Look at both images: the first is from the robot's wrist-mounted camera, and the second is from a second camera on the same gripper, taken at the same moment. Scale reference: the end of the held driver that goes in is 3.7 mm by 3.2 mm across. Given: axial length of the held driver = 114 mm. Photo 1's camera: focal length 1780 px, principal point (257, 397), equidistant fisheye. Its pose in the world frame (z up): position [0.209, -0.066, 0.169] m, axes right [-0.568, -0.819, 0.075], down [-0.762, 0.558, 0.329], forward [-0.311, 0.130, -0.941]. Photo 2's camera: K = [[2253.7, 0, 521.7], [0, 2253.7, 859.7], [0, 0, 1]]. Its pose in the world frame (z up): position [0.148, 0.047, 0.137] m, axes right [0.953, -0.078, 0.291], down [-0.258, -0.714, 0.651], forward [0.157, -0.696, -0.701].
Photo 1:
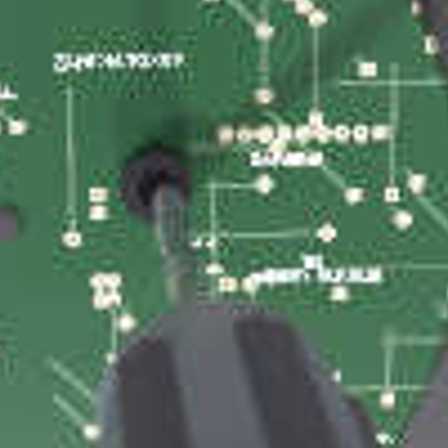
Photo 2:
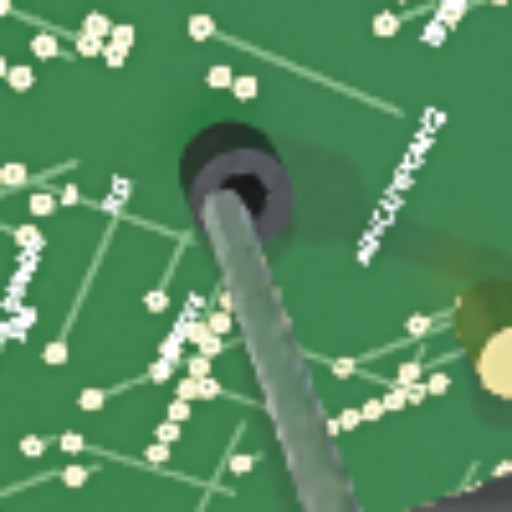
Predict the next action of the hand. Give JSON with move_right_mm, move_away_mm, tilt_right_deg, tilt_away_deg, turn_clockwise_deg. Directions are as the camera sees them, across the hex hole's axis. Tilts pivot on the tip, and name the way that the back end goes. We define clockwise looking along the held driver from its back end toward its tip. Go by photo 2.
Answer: {"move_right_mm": 1.8, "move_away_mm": 0.1, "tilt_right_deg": 2, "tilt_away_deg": 0, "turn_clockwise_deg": 3}
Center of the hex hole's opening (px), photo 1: (156, 188)
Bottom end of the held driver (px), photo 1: (166, 199)
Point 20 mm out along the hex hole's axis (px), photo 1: (159, 228)
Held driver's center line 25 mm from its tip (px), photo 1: (180, 256)
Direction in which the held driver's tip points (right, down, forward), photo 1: [-0.10, -0.34, 0.93]
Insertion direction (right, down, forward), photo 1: [-0.07, -0.33, 0.94]
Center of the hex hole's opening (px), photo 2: (242, 198)
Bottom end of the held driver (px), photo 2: (222, 207)
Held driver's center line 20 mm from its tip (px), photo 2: (266, 329)
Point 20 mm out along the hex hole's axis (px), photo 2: (295, 314)
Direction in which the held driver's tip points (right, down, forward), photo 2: [-0.26, -0.67, 0.70]
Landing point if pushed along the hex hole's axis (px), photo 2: (222, 206)
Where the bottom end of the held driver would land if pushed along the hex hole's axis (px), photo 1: (166, 199)
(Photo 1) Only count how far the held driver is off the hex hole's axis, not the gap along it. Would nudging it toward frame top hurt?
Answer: No
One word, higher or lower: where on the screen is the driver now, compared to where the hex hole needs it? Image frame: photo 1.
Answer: lower
